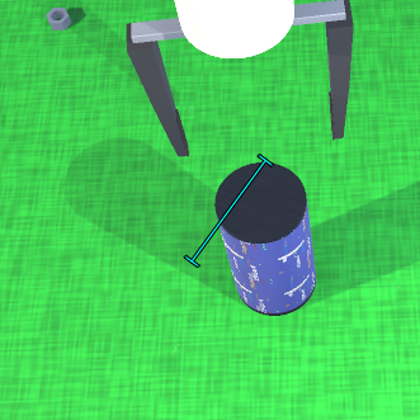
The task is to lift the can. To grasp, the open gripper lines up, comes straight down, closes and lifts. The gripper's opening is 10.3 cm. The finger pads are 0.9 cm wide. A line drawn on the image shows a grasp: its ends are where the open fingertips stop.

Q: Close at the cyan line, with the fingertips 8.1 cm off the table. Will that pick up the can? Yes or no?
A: No
